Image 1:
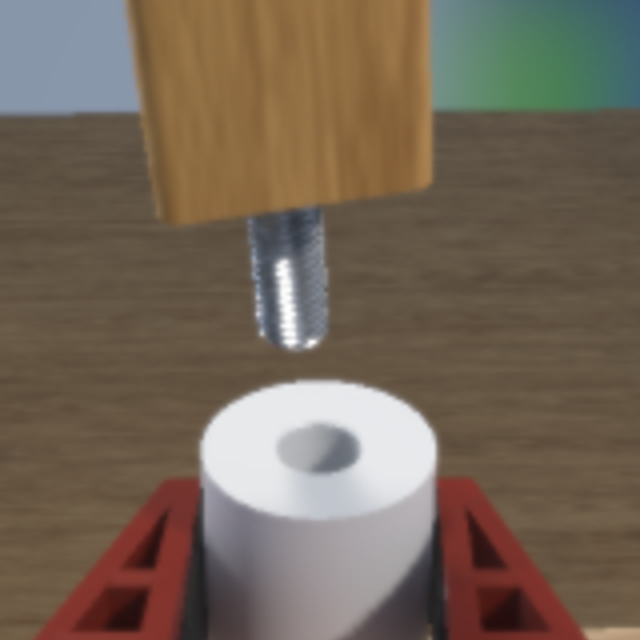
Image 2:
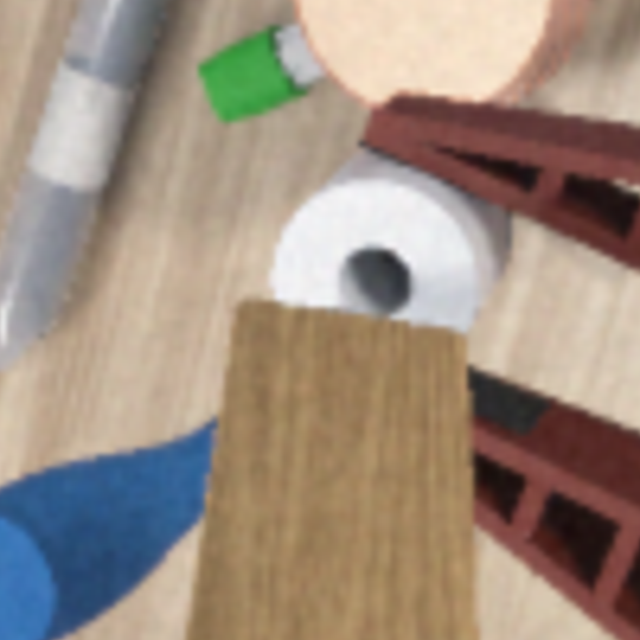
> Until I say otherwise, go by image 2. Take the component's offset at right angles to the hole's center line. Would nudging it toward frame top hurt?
No

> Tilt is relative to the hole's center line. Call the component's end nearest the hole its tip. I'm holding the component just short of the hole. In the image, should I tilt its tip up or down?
Down

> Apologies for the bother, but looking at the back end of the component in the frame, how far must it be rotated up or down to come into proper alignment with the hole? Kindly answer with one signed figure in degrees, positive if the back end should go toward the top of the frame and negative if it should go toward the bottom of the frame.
+7°

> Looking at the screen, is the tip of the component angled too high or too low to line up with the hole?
Too high

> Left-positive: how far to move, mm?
-1.0 mm

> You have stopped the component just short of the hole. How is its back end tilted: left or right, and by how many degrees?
Right, 10°
